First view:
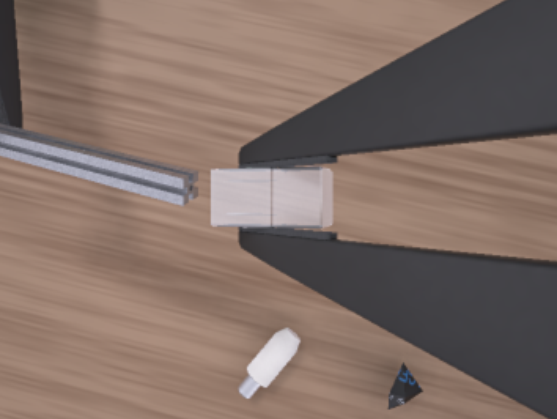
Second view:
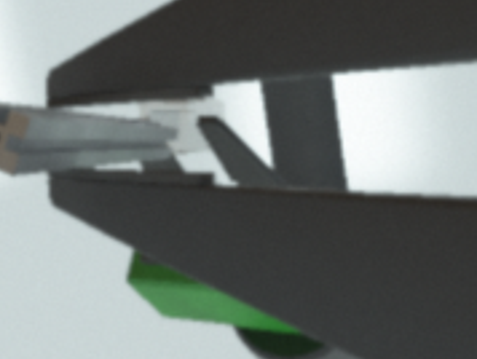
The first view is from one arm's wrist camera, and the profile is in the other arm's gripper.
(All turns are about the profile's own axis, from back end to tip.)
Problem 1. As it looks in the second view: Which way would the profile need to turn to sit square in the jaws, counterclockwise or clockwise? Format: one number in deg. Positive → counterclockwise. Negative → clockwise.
20
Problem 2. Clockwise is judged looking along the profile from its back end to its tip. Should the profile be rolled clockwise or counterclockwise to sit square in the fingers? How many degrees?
20° counterclockwise
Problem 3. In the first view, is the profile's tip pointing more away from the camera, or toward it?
Toward
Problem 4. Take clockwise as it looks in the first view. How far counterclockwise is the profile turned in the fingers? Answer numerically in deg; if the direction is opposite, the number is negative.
20
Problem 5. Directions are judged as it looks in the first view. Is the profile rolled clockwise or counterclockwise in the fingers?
Counterclockwise
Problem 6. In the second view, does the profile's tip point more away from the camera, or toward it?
Away
